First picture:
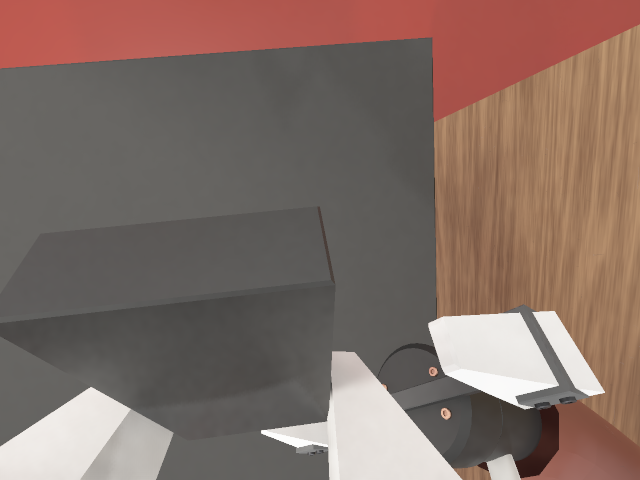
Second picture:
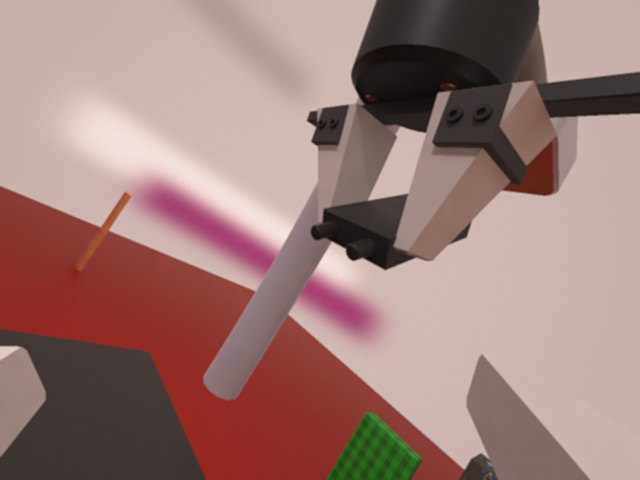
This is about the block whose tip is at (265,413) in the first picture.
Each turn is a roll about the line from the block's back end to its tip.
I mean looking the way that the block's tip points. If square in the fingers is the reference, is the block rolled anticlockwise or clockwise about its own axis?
Anticlockwise
